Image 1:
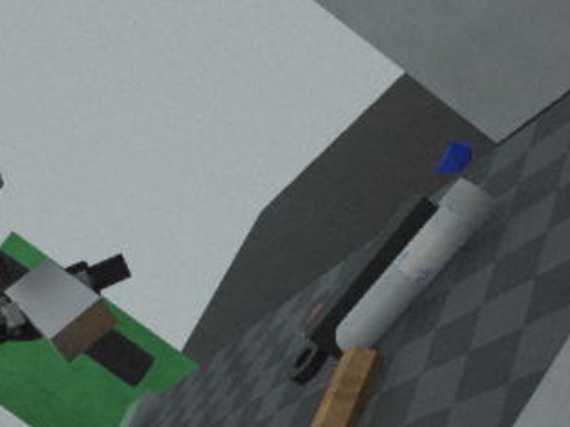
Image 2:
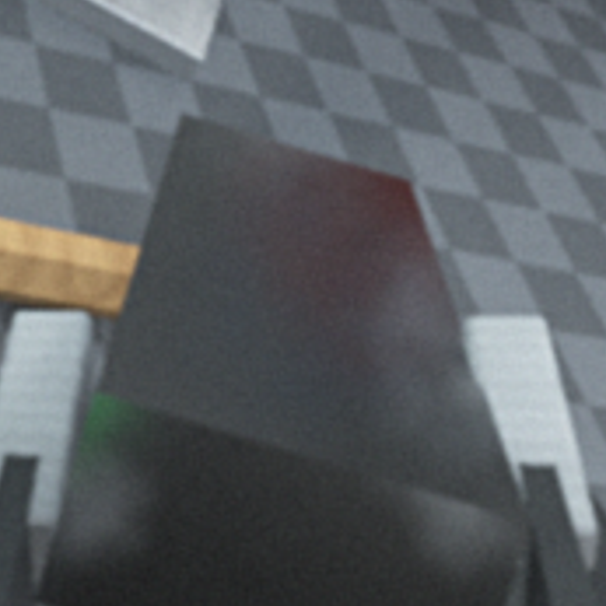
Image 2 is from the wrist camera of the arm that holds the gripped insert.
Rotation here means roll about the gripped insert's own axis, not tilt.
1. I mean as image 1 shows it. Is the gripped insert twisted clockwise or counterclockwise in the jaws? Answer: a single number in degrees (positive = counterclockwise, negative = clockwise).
16
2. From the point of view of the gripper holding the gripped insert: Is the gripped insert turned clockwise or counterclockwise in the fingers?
clockwise
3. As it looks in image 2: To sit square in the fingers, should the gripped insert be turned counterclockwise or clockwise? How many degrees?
16° counterclockwise
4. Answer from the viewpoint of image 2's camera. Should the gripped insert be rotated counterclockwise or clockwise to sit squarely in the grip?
counterclockwise
